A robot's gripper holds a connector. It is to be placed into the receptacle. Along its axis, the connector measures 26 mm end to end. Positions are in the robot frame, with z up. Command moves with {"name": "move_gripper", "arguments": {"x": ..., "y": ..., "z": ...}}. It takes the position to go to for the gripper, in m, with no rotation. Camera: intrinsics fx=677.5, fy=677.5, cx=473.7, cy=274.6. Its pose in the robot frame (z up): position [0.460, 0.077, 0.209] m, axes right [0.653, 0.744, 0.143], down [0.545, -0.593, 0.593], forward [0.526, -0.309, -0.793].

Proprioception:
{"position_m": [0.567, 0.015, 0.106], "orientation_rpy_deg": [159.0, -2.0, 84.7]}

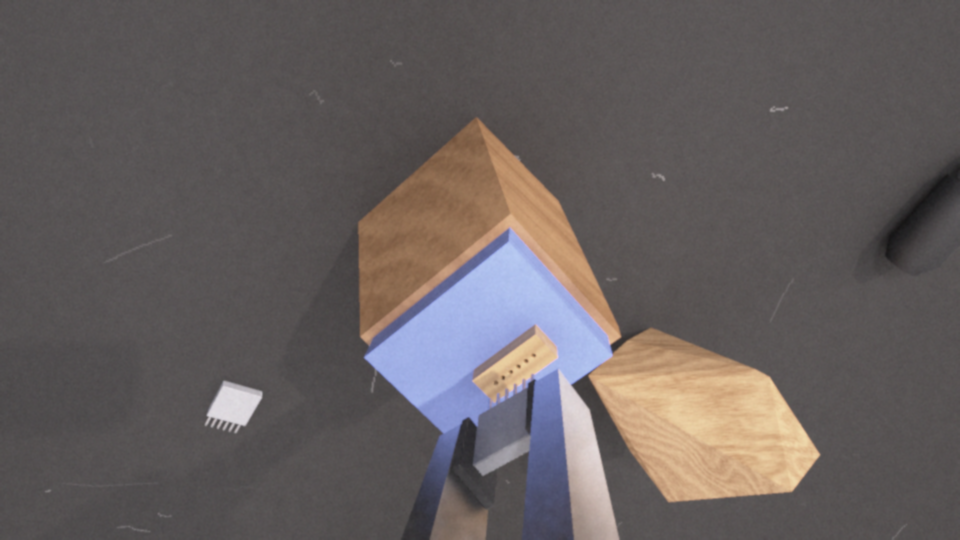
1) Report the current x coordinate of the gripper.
0.567 m
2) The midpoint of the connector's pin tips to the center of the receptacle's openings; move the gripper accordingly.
{"name": "move_gripper", "arguments": {"x": 0.570, "y": 0.016, "z": 0.099}}
